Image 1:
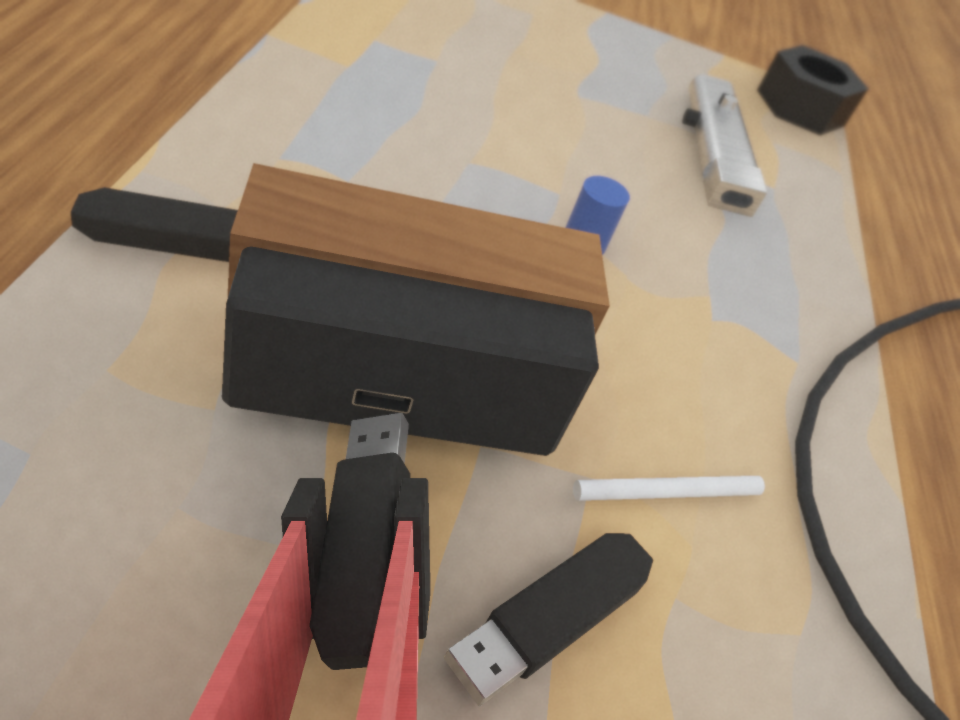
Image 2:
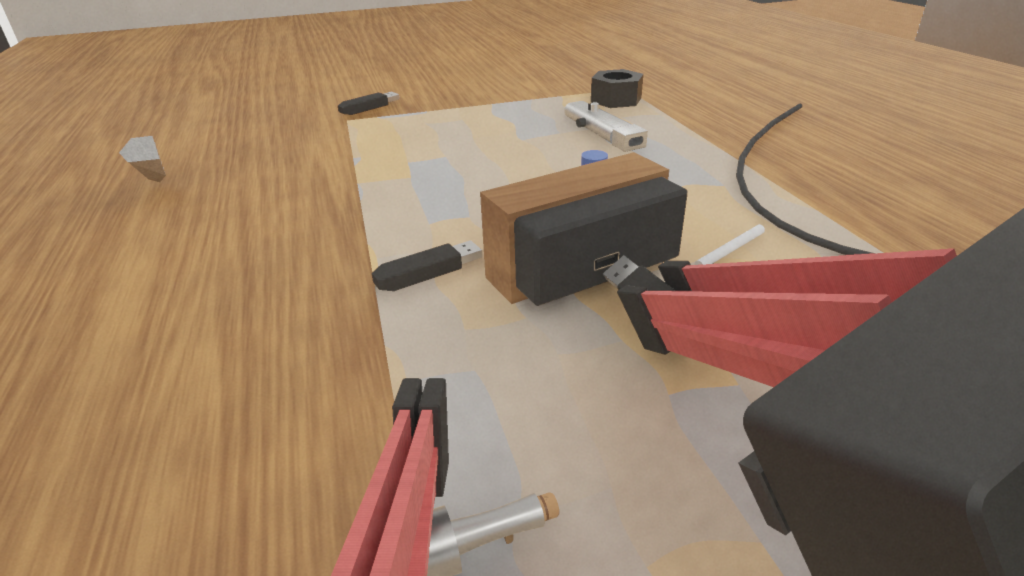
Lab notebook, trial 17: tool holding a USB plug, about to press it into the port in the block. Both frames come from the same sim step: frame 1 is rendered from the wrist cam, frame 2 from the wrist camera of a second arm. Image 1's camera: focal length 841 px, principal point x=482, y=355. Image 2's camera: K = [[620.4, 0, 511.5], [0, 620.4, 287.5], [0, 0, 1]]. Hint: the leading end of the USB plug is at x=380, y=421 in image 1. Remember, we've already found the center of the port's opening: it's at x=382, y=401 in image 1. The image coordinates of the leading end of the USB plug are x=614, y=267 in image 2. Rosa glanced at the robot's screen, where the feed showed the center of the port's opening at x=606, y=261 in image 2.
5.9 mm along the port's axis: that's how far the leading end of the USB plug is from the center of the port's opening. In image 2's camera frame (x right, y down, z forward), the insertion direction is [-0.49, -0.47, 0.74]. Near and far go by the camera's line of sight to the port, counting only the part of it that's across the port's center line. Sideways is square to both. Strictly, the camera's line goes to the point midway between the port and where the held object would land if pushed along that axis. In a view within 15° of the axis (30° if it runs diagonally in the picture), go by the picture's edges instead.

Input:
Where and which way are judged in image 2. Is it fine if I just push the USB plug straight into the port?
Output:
Not yet. Roll the USB plug 30 deg clockwise, as seen from its tail end. Then push it straight in.
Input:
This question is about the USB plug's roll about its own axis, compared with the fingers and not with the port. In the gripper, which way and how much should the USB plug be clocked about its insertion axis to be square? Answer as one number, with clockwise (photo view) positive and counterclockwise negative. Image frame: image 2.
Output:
16°
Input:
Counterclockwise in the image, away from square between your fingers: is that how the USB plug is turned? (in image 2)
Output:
Yes
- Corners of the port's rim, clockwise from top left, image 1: x=356, y=389, x=411, y=398, x=407, y=412, x=353, y=403
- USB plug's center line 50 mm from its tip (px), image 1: x=350, y=641
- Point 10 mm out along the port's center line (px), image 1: x=378, y=436
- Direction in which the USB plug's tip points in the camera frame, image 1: [0.03, -0.75, 0.66]
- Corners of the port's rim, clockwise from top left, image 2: x=595, y=260, x=618, y=252, x=617, y=262, x=594, y=269
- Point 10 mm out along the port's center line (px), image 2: x=620, y=271
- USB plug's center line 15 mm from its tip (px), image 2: x=636, y=284
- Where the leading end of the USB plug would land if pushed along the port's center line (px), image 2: x=606, y=261
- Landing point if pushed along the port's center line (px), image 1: x=382, y=401
